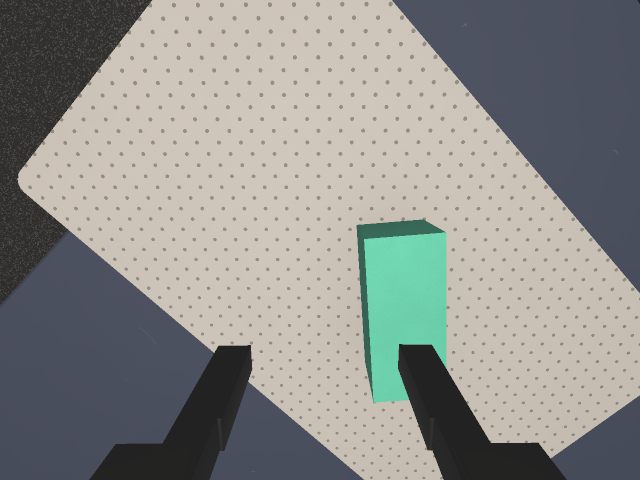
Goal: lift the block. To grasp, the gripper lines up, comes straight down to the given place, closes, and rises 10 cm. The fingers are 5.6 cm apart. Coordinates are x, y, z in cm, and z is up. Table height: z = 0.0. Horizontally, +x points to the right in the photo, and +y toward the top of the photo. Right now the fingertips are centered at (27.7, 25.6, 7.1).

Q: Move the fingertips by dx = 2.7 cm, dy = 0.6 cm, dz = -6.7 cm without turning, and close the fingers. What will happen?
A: A finger hits the block on the way in.
